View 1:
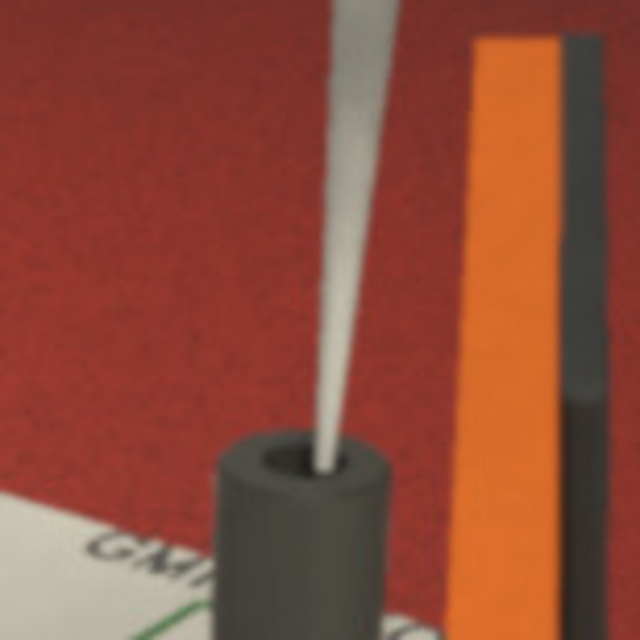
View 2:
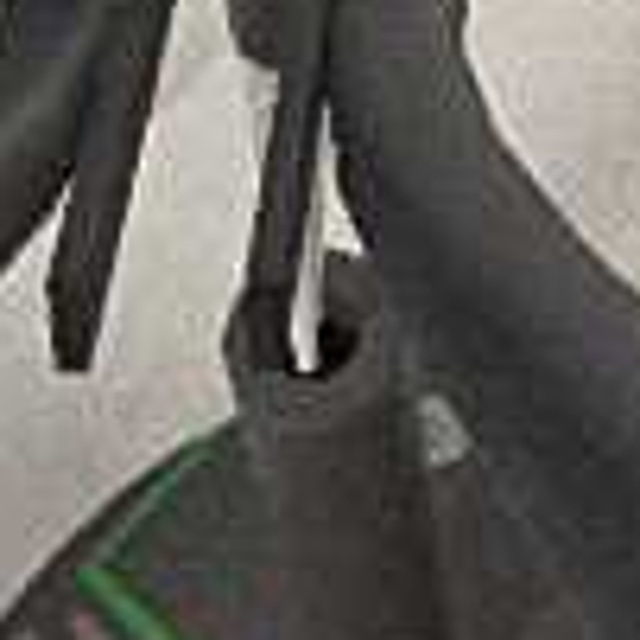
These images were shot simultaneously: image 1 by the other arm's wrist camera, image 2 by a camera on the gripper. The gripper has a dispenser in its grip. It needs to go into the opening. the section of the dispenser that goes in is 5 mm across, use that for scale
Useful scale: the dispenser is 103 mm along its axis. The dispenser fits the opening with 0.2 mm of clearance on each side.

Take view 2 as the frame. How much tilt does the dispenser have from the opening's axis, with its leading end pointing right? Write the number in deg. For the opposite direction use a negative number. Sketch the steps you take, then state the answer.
Leading end at [307, 364]
30 mm back along its center line: [291, 144]
If it were straight, that would be at [255, 143]
The difference has a component of 35.1 px right
At about 19.84 px/mm, that's 35.1 / 19.84 = 1.8 mm
Its rear end leans asin(1.8 / 30) = 3° that way, so its leading end points left
Answer: -3
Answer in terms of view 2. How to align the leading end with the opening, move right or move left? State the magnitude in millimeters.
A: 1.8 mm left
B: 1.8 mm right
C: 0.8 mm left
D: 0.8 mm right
D
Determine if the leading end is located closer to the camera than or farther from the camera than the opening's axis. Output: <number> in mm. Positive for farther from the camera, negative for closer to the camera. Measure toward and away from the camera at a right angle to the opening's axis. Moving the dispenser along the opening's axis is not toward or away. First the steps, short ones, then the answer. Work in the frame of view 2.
View 2: leading end at [307, 364], opening at [314, 335]
View 1: leading end at [323, 467], opening at [304, 460]
Let g be the gap along the axis, d the offset away from view 2's camera, and s the offset to the right in view 2
s ≈ -0.8 mm
In view 2 it looks -1.4 mm out along the axis: 0.37 g + 0.93 d + 0.01 s = -1.4
In view 1 it looks -0.4 mm out along the axis: 0.92 g + 0.15 d + 0.37 s = -0.4
Solving: g = 0.1 mm, d = -1.6 mm
Answer: -1.6
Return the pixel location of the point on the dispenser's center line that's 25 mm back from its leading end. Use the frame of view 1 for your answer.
[359, 80]
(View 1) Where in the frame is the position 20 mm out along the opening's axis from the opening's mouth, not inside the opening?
[318, 158]
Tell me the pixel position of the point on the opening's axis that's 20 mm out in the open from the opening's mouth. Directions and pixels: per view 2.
[282, 193]
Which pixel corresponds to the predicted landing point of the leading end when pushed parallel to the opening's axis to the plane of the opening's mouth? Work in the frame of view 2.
[307, 365]
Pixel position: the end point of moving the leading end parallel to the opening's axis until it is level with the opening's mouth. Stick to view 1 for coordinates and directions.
[323, 469]
